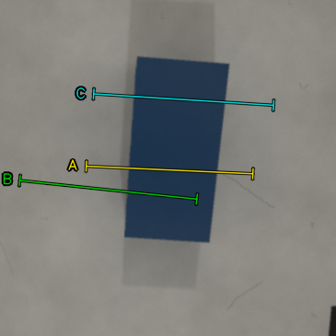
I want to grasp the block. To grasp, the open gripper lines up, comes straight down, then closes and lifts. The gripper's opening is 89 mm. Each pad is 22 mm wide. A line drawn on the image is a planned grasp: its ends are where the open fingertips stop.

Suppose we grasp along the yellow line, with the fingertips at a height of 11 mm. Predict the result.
It's held firmly, and lifts cleanly.
